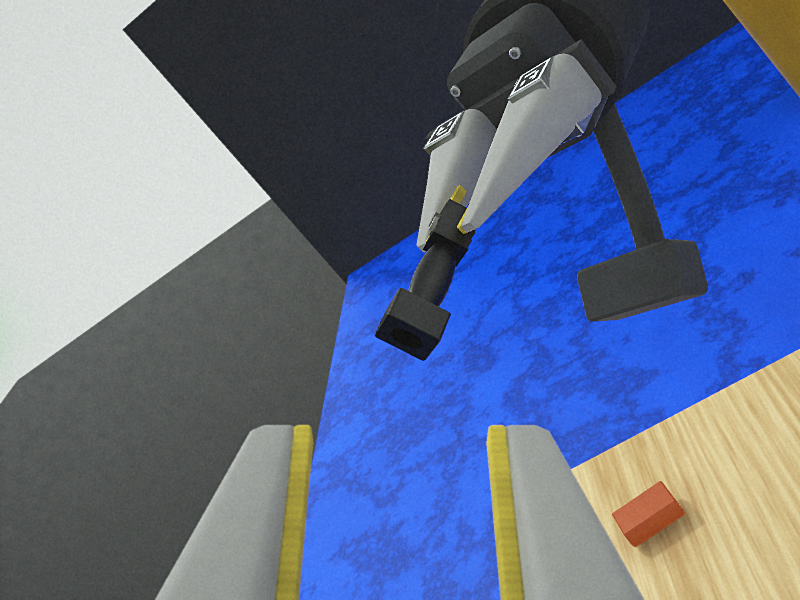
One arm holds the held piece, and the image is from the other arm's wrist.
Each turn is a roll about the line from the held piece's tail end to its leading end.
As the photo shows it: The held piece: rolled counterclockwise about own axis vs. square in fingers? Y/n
yes
